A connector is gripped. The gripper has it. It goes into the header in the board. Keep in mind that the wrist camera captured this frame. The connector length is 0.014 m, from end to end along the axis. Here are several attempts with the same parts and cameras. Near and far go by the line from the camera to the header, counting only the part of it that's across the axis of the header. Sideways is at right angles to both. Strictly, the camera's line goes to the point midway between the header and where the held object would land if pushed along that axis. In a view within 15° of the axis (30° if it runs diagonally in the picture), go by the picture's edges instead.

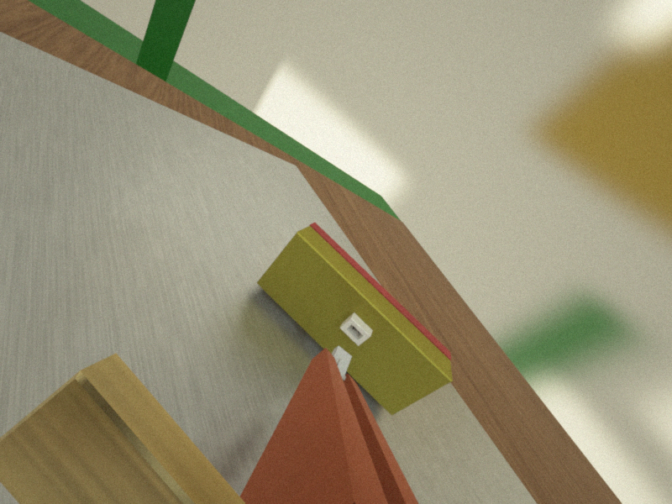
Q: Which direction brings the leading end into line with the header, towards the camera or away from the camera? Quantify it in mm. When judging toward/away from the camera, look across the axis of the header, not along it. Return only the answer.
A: away, 1 mm
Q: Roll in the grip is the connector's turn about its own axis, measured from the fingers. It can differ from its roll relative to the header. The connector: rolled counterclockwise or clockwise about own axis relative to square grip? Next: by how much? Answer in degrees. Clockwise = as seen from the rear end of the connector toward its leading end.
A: counterclockwise, 7°
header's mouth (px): (354, 332)
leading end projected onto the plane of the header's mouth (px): (353, 330)

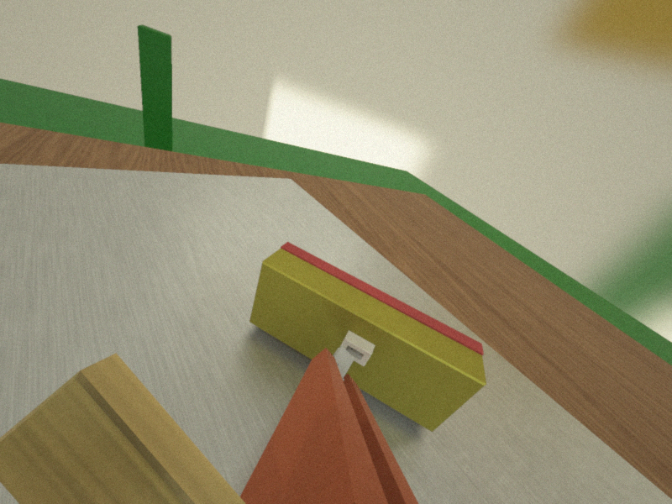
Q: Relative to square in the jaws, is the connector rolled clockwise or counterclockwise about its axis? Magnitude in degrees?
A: counterclockwise, 5°
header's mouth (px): (354, 353)
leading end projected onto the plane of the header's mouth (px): (347, 350)

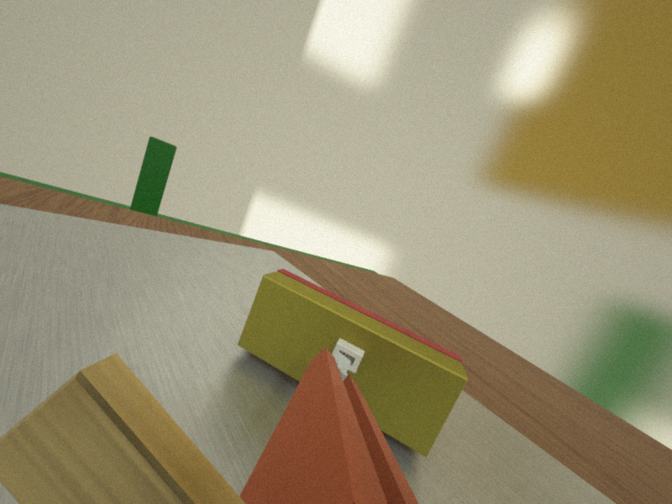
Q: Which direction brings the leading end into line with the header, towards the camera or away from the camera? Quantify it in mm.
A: away, 1 mm
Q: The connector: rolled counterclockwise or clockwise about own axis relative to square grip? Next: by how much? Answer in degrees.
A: counterclockwise, 16°
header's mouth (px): (345, 358)
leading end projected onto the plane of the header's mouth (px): (343, 355)

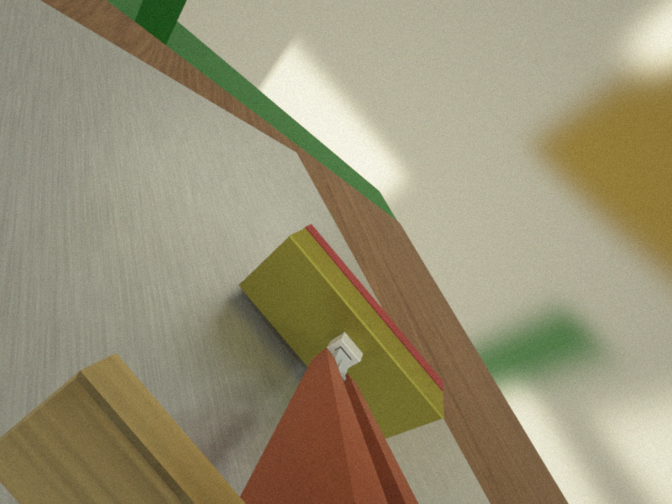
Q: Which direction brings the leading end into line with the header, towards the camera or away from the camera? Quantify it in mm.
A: 0 mm
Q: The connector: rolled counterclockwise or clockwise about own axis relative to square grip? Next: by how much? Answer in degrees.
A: 0°
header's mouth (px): (343, 354)
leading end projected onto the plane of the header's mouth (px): (343, 354)
